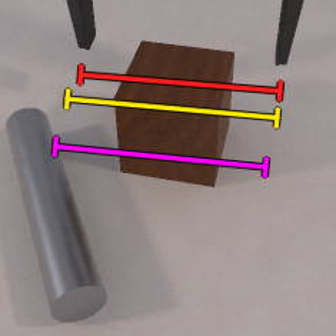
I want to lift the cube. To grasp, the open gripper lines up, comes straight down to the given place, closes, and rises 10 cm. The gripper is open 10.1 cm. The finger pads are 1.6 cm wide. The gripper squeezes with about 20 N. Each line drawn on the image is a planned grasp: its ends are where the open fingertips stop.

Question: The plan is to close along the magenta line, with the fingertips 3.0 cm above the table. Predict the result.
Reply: The fingers miss it, and close on air.
